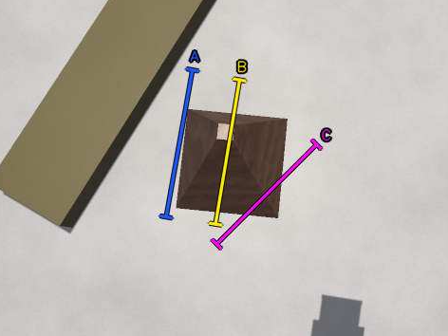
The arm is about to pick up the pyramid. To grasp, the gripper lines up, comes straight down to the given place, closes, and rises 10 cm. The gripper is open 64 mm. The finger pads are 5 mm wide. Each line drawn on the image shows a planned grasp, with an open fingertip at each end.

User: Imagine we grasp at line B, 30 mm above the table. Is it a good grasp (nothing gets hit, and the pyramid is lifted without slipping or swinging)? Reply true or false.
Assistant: true
